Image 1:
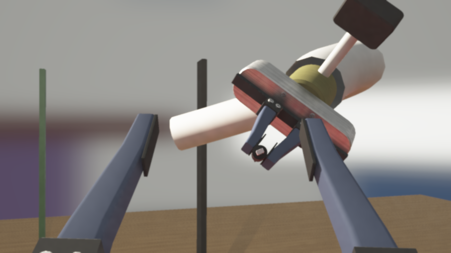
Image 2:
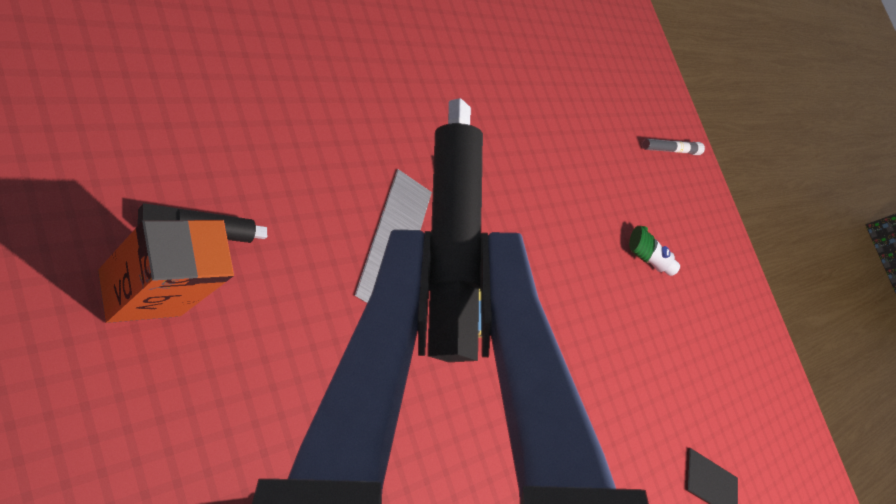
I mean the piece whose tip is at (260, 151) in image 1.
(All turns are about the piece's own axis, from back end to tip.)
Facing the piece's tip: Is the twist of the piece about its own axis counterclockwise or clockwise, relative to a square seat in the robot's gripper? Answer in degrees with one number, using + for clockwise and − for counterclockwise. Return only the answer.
+29
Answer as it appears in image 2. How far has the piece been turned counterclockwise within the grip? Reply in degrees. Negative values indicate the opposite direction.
+29
